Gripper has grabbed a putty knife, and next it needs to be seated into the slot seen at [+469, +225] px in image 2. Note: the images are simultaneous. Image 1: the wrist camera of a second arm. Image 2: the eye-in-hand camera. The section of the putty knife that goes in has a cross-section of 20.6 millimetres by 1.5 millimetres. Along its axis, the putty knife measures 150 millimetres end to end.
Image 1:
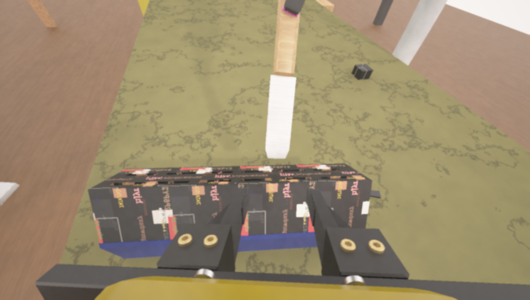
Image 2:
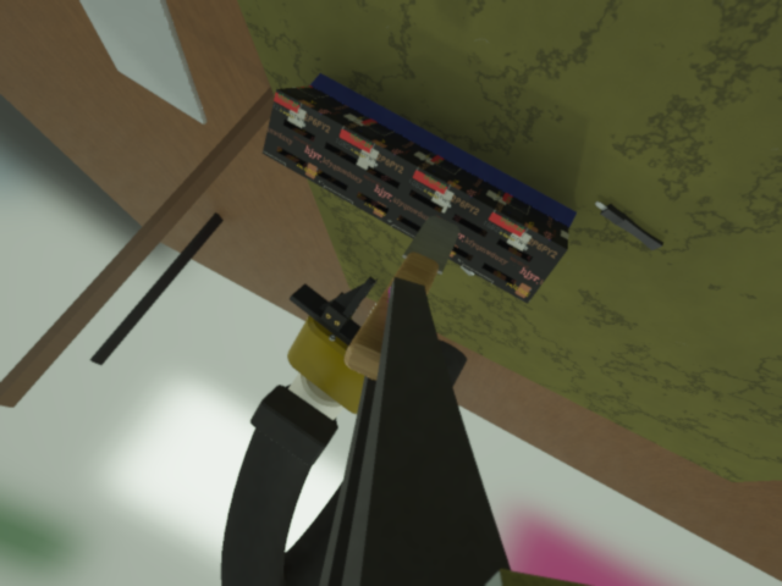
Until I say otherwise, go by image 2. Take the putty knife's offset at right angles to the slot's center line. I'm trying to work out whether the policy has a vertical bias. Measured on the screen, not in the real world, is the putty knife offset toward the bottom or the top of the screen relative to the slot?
Top

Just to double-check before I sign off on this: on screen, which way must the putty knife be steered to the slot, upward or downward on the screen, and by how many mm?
Downward, 5.2 mm

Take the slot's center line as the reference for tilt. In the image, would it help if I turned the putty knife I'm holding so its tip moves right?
Yes

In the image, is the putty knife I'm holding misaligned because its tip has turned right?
No

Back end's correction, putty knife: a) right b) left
b

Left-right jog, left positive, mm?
-12.8 mm

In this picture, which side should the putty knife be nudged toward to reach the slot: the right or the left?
It should be nudged toward the right.

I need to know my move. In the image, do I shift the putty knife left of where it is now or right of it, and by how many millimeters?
Right of it, 12.8 mm

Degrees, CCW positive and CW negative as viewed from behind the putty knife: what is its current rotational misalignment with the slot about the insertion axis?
4°

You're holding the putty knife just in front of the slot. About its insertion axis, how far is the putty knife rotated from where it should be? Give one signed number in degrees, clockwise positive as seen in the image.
-4°
